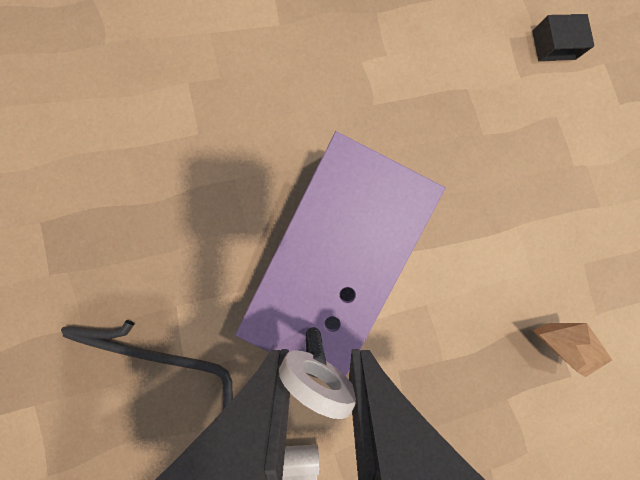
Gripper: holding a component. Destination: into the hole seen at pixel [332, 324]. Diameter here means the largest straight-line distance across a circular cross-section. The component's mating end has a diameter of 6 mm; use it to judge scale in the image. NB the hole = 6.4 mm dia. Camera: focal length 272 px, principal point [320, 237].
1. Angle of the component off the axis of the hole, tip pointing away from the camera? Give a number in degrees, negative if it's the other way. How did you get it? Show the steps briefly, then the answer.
Tip at [313, 334]
30 mm back along its center line: [317, 372]
If it were straight, that would be at [310, 381]
The difference has a component of 8.2 px toward the camera
At about 3.47 px/mm, that's 8.2 / 3.47 = 2.4 mm
Its rear end leans asin(2.4 / 30) = 5° that way, so its tip points away from the camera
Final answer: 5

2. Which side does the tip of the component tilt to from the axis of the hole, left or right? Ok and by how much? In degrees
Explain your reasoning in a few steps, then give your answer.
Tip at [313, 334]
30 mm back along its center line: [317, 372]
If it were straight, that would be at [310, 381]
The difference has a component of 7.3 px right
At about 3.61 px/mm, that's 7.3 / 3.61 = 2.0 mm
Its rear end leans asin(2.0 / 30) = 4° that way, so its tip points left
Final answer: left, 4 deg

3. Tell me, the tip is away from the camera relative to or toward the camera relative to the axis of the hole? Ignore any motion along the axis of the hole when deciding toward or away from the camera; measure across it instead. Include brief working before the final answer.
Tip at [313, 334], hole at [332, 324]
Gap along the axis ≈ 3.6 mm
Pushed straight in, it lands at [313, 330]
Its miss has a component of 5.6 px away from the camera
Scale that way ≈ 2.43 px/mm
Offset = 5.6 / 2.43 = 2.3 mm
Final answer: away

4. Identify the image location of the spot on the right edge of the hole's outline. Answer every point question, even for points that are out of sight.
[340, 324]

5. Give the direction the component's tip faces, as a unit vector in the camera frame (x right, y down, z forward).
[-0.07, 0.01, 1.00]

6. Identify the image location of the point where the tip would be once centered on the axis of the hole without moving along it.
[332, 328]

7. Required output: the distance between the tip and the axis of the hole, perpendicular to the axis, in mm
7.9 mm
